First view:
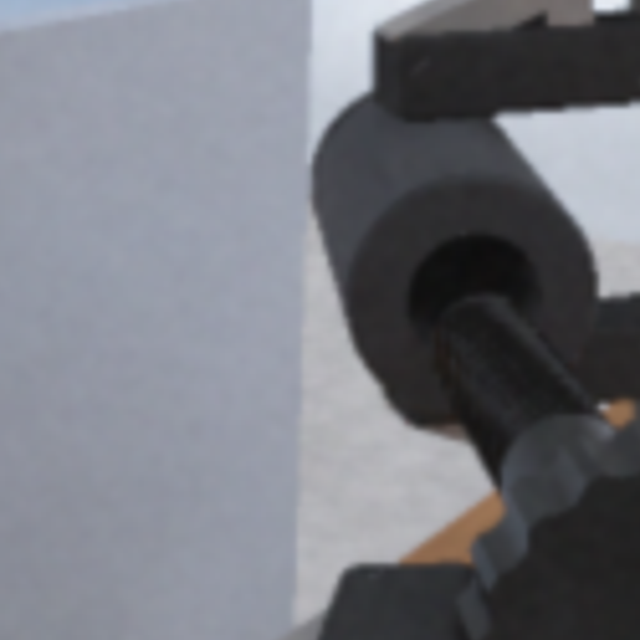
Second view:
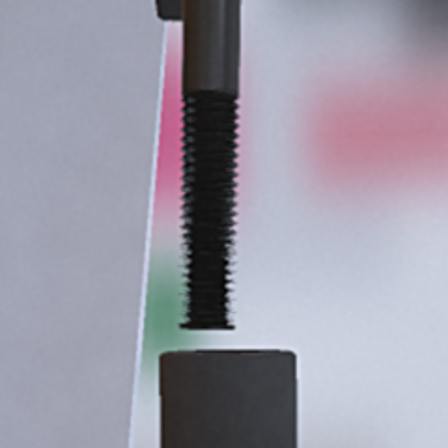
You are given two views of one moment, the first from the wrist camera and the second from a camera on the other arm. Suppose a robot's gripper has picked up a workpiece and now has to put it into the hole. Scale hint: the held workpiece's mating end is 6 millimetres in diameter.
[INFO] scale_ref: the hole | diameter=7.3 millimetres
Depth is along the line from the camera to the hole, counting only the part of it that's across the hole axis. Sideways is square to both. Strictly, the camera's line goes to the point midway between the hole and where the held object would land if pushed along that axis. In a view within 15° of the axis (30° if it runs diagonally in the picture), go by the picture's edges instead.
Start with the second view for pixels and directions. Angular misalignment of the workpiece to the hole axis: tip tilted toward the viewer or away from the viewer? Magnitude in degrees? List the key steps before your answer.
If it were straight, the workpiece would be seen about 89° from end-on
It's seen about 88° from end-on
Its back end leans 89 - 88 = 1° toward the viewer, so its tip points away from the viewer
Final answer: away, 1°

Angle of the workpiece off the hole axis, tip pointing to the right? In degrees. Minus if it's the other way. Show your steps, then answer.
Tip at (207, 329)
30 mm back along its center line: (211, 25)
If it were straight, that would be at (204, 28)
The difference has a component of 7.4 px to the right
At about 10.09 px/mm, that's 7.4 / 10.09 = 0.7 mm
Its back end leans asin(0.7 / 30) = 1° that way, so its tip points to the left
Final answer: -1

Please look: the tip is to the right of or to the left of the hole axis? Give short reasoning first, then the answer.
Tip at (207, 329), hole at (227, 351)
Gap along the axis ≈ 2.3 mm
Pushed straight in, it lands at (207, 351)
Its miss has a component of 20.5 px to the left
Scale that way ≈ 10.04 px/mm
Offset = 20.5 / 10.04 = 2.0 mm
Final answer: left

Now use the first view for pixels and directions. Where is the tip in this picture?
(483, 347)

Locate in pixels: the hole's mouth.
(474, 299)

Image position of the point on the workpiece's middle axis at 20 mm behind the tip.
(553, 457)

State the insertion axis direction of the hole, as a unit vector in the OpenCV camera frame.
[-0.24, -0.16, 0.96]

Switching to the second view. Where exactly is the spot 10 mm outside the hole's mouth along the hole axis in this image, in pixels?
(226, 251)

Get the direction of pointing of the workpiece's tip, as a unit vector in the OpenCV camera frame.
[-0.01, 1.00, 0.02]

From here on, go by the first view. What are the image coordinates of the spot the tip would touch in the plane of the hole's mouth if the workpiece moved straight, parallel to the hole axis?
(477, 335)
